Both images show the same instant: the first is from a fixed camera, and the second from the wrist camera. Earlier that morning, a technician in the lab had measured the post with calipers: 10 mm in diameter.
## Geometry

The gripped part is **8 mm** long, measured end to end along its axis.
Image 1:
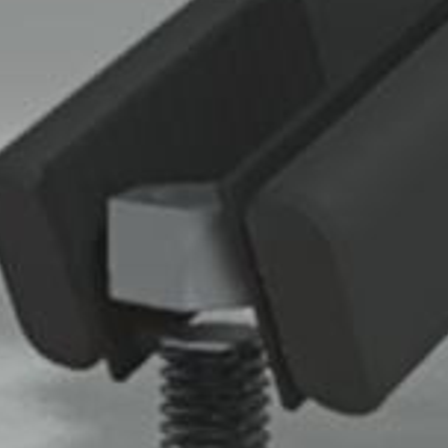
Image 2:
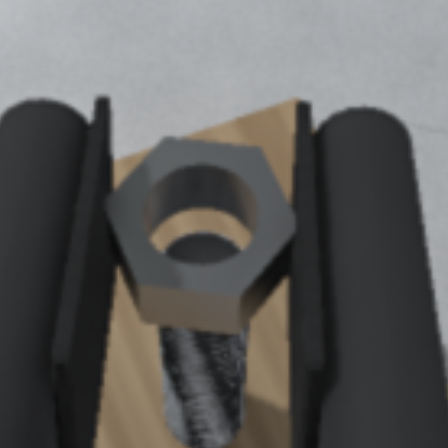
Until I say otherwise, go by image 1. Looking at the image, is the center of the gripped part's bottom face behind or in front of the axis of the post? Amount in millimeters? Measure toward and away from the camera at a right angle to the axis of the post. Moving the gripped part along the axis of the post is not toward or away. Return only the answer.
0.0 mm
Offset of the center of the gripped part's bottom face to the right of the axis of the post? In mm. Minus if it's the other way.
0.1
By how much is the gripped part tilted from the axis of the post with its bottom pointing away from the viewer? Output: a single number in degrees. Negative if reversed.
0
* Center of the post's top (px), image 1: (214, 331)
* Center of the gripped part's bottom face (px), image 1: (215, 294)
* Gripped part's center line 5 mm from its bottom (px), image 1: (215, 236)
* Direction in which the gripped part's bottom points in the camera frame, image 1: [0.00, 0.99, 0.15]
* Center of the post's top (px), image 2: (202, 271)
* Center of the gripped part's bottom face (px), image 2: (201, 256)
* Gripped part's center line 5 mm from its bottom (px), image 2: (201, 232)
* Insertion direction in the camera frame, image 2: [-0.01, 0.47, 0.88]
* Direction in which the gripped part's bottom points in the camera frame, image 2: [-0.01, 0.48, 0.88]
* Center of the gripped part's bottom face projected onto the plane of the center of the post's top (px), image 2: (201, 271)
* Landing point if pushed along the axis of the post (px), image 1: (215, 331)
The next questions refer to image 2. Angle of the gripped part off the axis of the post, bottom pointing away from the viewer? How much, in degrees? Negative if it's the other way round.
0
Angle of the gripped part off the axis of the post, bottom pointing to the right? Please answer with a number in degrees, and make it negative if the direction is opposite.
0
